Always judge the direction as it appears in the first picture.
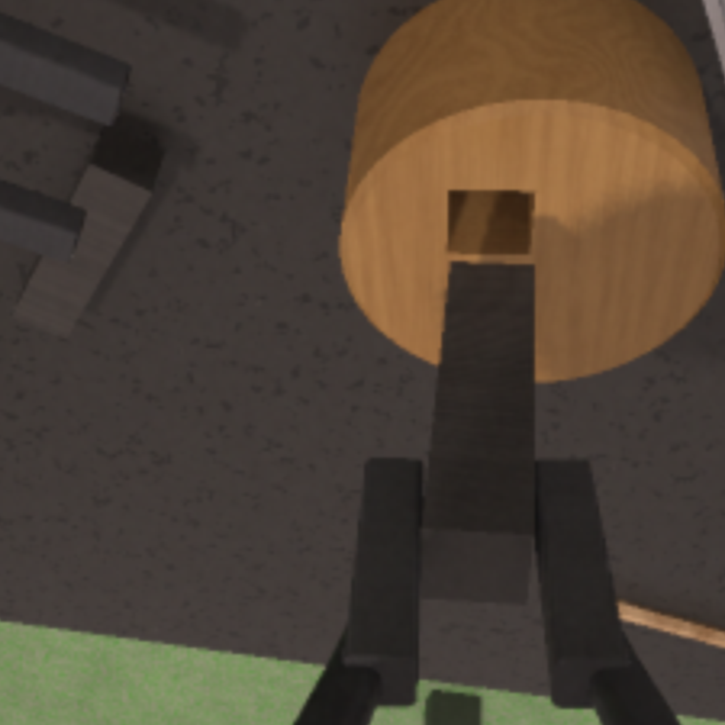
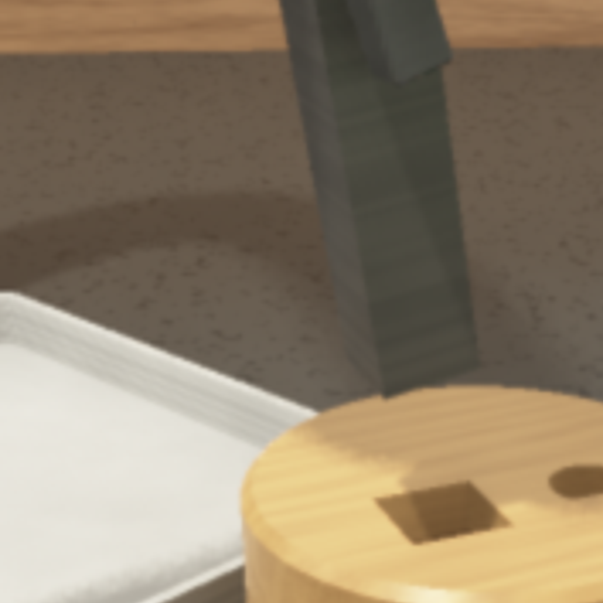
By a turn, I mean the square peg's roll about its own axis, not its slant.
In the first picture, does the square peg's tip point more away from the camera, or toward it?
away
